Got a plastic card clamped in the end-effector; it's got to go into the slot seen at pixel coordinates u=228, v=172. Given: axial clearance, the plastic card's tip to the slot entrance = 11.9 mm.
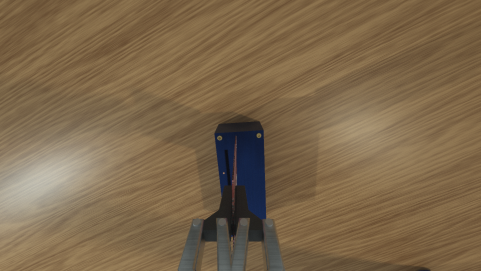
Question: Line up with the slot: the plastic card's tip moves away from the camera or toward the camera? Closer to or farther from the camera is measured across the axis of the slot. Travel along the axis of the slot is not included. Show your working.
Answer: Tip at x=236, y=159, slot at x=228, y=172
Gap along the axis ≈ 11.9 mm
Pushed straight in, it lands at x=236, y=155
Its miss has a component of 18.2 px toward the camera
Scale that way ≈ 0.79 px/mm
Offset = 18.2 / 0.79 = 23.0 mm
Final answer: away
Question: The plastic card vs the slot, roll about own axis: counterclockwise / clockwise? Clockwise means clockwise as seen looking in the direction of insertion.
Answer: clockwise
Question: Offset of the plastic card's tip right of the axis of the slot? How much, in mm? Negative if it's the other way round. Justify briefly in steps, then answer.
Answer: Tip at x=236, y=159, slot at x=228, y=172
Gap along the axis ≈ 11.9 mm
Pushed straight in, it lands at x=236, y=155
Its miss has a component of 6.5 px right
Scale that way ≈ 0.87 px/mm
Offset = 6.5 / 0.87 = 7.5 mm
Final answer: 7.5
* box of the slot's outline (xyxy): [224, 150, 231, 193]
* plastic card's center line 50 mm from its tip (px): x=234, y=186
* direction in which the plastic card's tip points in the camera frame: [0.00, -0.30, 0.95]
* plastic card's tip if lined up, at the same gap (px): x=227, y=178
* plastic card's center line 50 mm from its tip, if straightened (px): x=234, y=186
